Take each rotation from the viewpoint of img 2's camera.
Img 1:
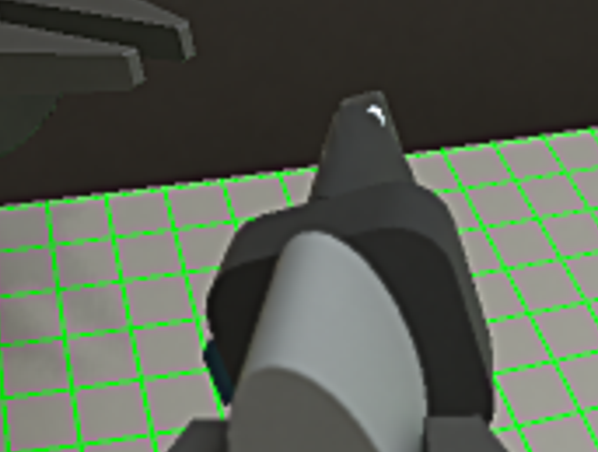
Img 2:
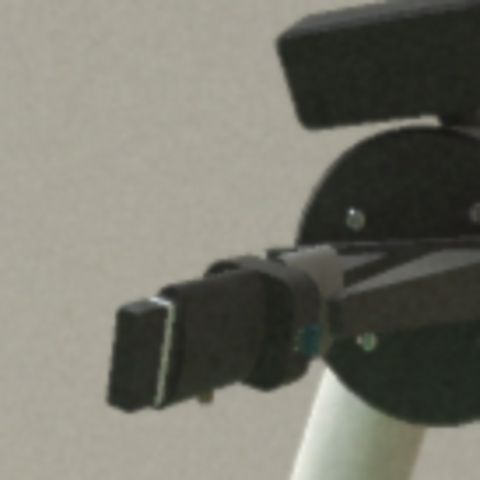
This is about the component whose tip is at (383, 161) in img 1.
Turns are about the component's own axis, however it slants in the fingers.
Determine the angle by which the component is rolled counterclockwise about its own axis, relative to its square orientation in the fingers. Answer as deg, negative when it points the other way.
-18

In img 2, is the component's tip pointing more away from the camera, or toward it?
Toward
